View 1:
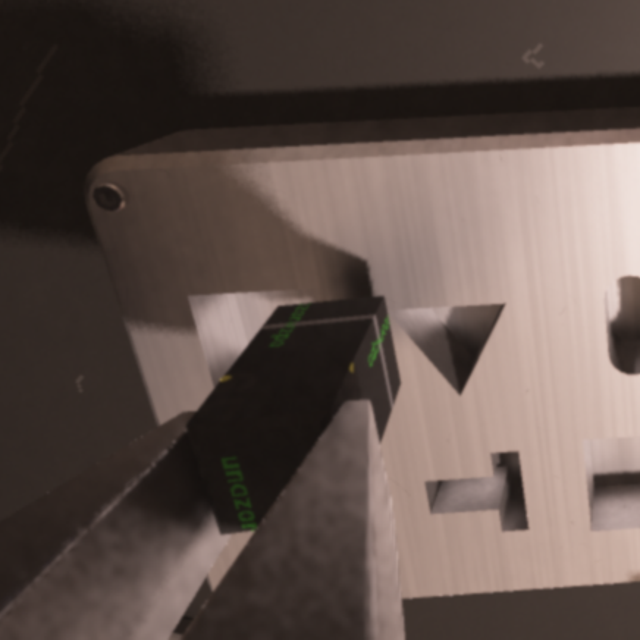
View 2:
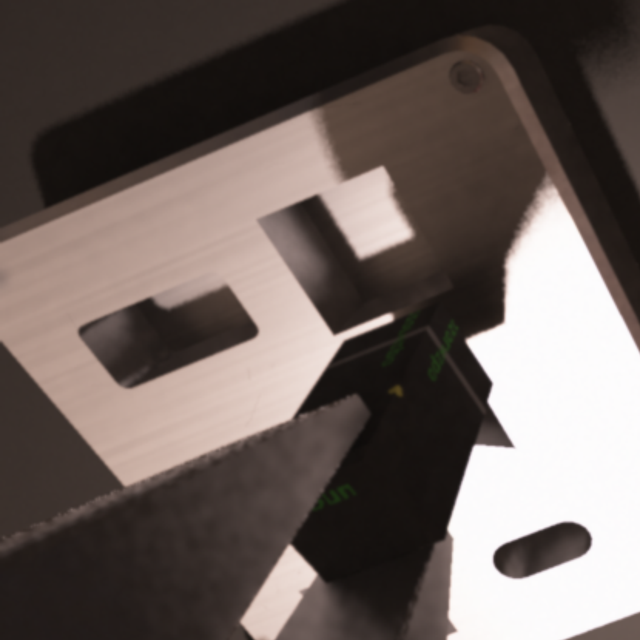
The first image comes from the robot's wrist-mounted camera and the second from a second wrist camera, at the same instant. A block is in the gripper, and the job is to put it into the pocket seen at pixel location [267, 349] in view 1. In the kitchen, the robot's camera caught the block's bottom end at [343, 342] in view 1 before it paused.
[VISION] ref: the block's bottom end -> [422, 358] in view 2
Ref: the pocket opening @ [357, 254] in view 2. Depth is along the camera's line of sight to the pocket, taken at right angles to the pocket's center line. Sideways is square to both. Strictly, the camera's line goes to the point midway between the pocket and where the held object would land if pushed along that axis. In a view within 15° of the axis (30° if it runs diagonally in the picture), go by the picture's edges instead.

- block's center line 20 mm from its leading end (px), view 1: [302, 419]
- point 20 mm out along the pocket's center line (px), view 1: [200, 419]
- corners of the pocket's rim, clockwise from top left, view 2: [255, 219], [382, 166], [454, 287], [333, 336]
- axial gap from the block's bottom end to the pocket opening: 8.0 mm
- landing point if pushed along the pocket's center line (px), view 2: [438, 333]
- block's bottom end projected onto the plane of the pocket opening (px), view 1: [361, 318]
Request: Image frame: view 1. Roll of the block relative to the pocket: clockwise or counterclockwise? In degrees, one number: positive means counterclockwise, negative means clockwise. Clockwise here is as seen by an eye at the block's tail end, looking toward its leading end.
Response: 0.0
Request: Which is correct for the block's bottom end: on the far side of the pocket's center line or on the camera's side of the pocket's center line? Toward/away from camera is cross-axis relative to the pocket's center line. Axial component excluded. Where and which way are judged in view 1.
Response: camera's side
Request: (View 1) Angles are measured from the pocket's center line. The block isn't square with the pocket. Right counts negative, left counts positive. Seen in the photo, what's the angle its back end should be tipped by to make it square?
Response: 4.5°
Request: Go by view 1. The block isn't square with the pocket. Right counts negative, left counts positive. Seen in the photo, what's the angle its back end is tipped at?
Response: -4.5°
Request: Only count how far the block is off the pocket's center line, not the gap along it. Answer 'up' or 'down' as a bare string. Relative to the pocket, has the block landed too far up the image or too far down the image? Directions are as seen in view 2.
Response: down
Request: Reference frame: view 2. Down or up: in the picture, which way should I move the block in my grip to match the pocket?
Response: up
